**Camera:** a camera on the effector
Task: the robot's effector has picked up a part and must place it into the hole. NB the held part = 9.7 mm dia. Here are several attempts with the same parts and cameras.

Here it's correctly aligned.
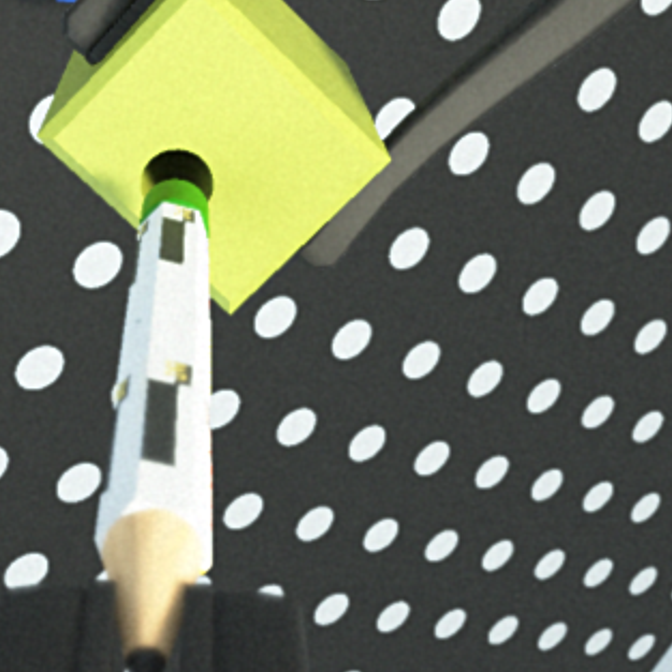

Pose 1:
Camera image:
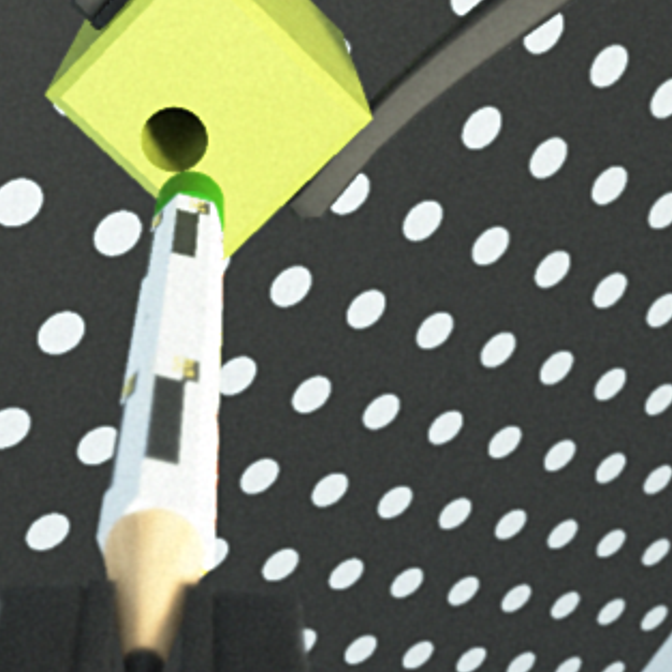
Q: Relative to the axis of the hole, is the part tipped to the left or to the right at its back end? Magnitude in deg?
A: 0.0°
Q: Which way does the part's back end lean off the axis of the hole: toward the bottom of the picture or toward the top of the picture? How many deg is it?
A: 0.0°
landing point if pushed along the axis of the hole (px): [197, 139]
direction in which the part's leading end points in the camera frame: [0.04, -0.34, 0.94]

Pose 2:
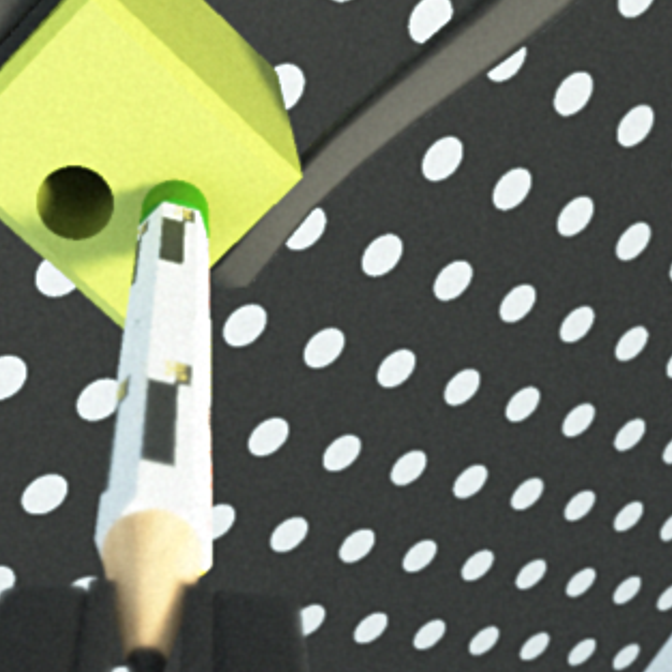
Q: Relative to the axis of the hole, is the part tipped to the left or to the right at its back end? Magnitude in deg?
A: 0.0°
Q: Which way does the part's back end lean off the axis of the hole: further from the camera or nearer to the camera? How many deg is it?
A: 0.0°
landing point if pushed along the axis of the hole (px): [175, 210]
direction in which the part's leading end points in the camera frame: [0.02, -0.33, 0.95]

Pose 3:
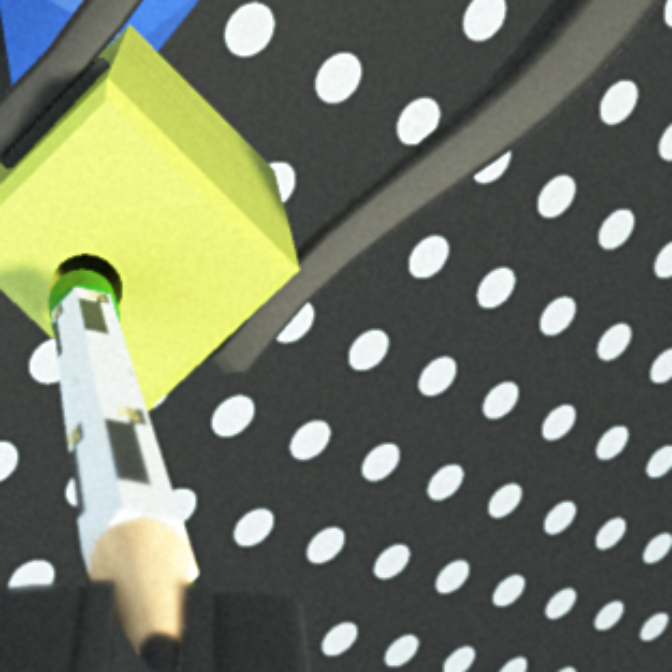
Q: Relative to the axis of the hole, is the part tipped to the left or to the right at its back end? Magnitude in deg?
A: 6.0° right
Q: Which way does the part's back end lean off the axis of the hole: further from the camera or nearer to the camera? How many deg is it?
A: 5.5° nearer
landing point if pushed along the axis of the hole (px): [87, 280]
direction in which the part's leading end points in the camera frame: [-0.11, -0.20, 0.97]

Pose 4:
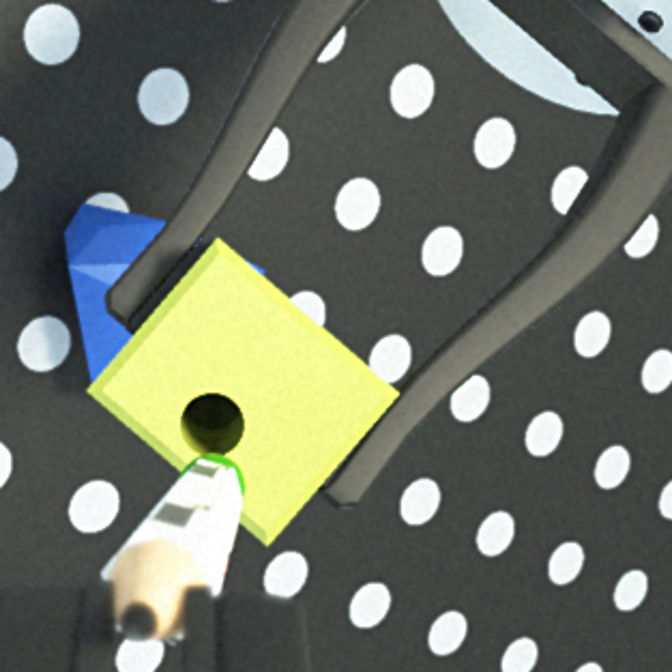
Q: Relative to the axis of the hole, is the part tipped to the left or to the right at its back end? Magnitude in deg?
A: 2.5° left
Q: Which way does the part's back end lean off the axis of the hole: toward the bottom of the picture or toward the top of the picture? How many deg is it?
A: 4.1° up
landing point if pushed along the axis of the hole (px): [213, 451]
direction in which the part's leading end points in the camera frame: [0.07, 0.06, 1.00]

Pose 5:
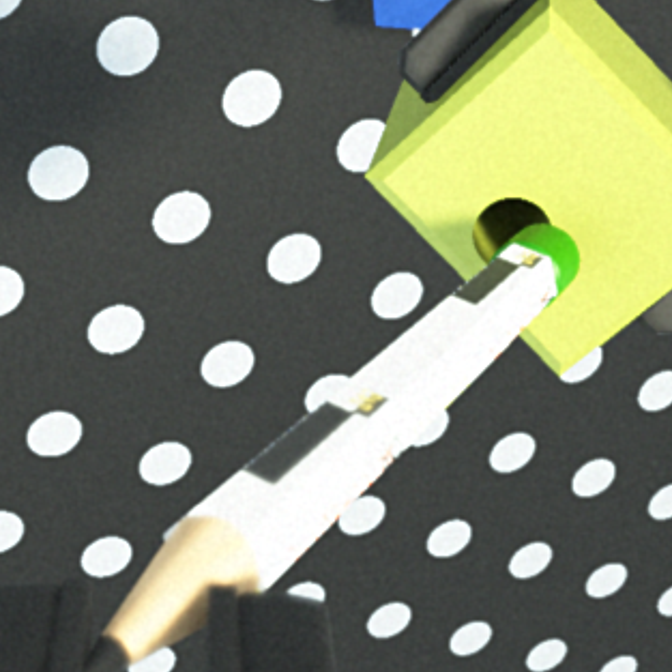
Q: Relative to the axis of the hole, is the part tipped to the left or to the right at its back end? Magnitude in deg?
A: 16.2° left
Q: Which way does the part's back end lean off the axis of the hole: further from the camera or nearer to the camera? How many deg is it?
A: 2.2° nearer
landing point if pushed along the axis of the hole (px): [545, 236]
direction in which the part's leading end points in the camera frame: [0.48, -0.26, 0.84]

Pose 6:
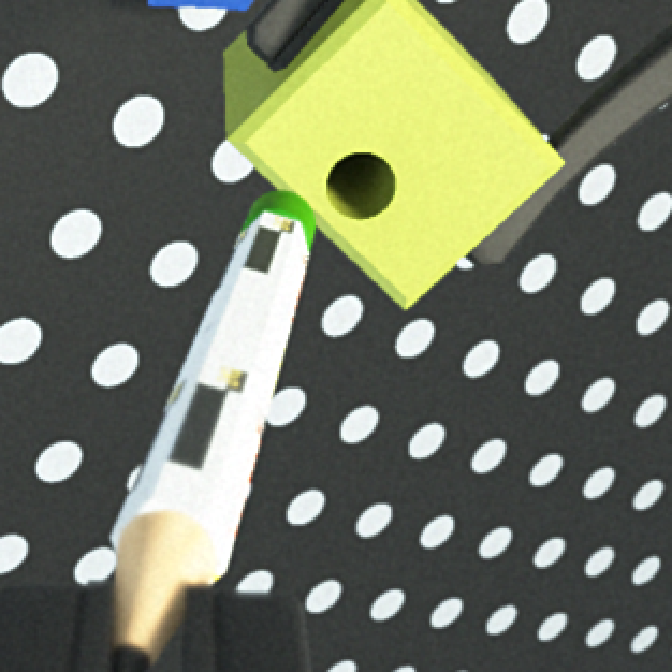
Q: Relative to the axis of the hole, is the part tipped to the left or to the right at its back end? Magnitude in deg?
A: 7.5° left
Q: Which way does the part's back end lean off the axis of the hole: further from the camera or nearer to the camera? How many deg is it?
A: 2.7° nearer
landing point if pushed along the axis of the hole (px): [275, 173]
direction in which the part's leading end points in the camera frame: [0.16, -0.31, 0.94]

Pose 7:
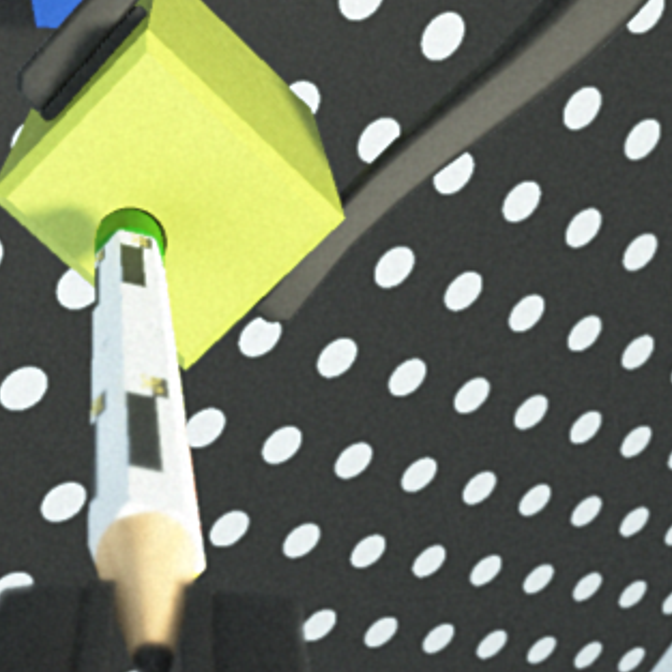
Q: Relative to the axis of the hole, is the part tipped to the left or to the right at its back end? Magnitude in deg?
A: 3.2° right
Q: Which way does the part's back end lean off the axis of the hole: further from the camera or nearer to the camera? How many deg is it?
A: 2.9° nearer
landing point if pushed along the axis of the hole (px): [131, 218]
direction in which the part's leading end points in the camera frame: [-0.05, -0.29, 0.96]
